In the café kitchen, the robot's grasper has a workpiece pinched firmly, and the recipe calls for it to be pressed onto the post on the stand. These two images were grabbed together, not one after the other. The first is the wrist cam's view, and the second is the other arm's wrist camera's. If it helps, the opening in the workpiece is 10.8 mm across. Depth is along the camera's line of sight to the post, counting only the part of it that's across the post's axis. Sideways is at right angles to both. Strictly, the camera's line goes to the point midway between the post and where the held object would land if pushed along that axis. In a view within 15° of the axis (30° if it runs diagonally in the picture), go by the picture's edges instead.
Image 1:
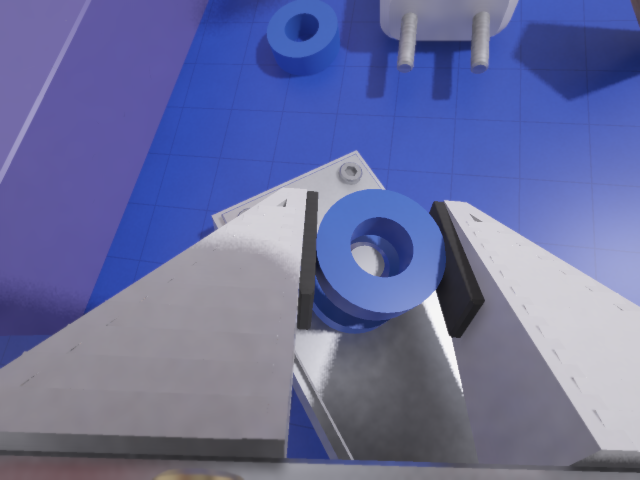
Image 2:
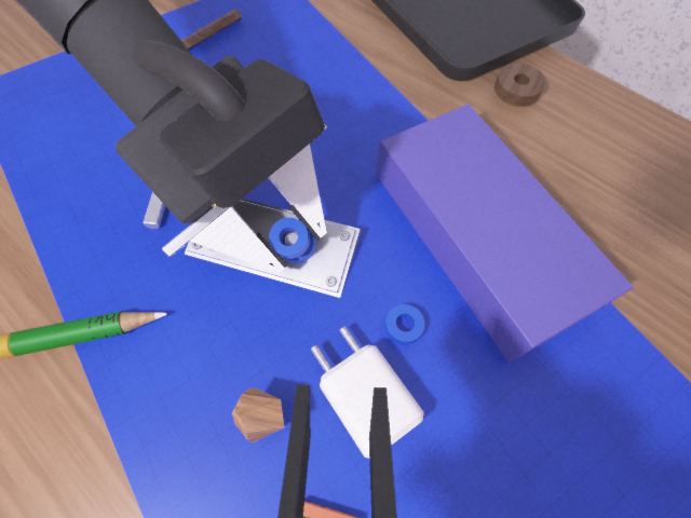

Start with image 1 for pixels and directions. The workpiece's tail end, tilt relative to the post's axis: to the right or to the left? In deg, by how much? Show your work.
Leading end at (371, 261)
10 mm back along its center line: (385, 241)
If it were straight, that would be at (384, 241)
The difference has a component of 1.1 px to the right
At about 6.27 px/mm, that's 1.1 / 6.27 = 0.2 mm
Its tail end leans asin(0.2 / 10) = 1° that way, so its leading end points to the left
Answer: right, 1 deg
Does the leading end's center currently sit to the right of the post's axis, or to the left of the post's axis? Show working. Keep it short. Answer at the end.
Leading end at (371, 261), post at (365, 263)
Gap along the axis ≈ 1.2 mm
Pushed straight on, it lands at (370, 263)
Its miss has a component of 3.9 px to the right
Scale that way ≈ 5.28 px/mm
Offset = 3.9 / 5.28 = 0.7 mm
Answer: right
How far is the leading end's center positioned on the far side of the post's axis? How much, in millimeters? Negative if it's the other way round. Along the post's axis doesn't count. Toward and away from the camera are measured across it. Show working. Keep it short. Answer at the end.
Image 1: leading end at (371, 261), post at (365, 263)
Image 2: leading end at (291, 239), post at (292, 239)
Let g be the gap along the axis, d the offset away from image 1's camera, and s the offset to the right in image 1
s ≈ 0.7 mm
In image 1 it looks 0.9 mm out along the axis: 0.37 g + 0.93 d - 0.01 s = 0.9
In image 2 it looks 0.2 mm out along the axis: 0.31 g - 0.86 d + 0.42 s = 0.2
Solving: g = 1.1 mm, d = 0.5 mm
Answer: 0.5
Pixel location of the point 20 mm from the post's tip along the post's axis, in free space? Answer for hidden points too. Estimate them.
(393, 216)
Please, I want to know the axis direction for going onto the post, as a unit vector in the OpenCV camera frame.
[-0.09, 0.39, 0.92]
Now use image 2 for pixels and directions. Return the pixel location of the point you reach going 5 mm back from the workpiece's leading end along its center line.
(289, 237)
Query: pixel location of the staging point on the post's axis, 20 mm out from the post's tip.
(285, 230)
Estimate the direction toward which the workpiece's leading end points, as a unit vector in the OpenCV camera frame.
[0.08, 0.19, 0.98]
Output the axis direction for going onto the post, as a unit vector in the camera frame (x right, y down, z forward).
[0.07, 0.20, 0.98]
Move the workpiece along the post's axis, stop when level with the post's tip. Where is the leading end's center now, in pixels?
(291, 240)
